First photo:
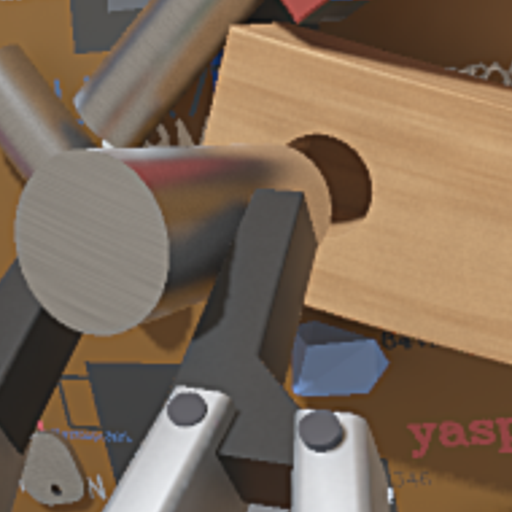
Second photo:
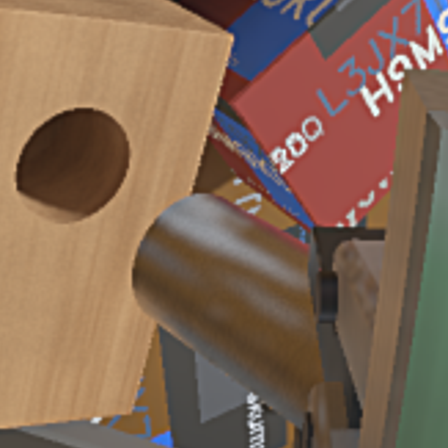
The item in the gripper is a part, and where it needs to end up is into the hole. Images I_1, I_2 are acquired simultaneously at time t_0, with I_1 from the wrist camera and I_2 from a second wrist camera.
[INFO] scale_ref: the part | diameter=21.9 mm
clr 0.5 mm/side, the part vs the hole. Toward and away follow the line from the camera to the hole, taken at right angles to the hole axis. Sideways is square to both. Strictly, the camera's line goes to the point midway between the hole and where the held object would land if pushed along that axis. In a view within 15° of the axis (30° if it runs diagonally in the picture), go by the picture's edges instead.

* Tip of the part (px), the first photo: (272, 205)
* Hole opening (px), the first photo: (319, 187)
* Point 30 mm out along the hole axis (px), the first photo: (277, 217)
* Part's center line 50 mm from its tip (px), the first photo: (132, 234)
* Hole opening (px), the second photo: (74, 166)
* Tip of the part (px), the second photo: (189, 259)
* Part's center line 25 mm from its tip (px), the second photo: (297, 329)
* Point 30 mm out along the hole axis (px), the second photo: (152, 241)
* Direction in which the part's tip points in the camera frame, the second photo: [-0.61, -0.44, 0.66]
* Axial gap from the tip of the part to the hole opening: 35.9 mm
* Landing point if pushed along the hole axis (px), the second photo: (91, 168)
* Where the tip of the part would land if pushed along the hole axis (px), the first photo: (324, 171)

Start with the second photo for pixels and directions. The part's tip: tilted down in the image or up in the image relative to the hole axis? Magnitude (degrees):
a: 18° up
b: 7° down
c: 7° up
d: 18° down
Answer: b

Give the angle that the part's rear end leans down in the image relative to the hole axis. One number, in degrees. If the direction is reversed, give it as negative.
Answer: -7

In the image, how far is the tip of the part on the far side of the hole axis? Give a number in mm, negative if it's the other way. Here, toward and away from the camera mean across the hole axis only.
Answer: 3.0

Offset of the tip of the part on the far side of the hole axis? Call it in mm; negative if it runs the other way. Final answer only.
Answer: 3.0

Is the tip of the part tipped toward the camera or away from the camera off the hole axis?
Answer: Toward

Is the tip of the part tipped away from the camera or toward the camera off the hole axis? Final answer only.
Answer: Toward
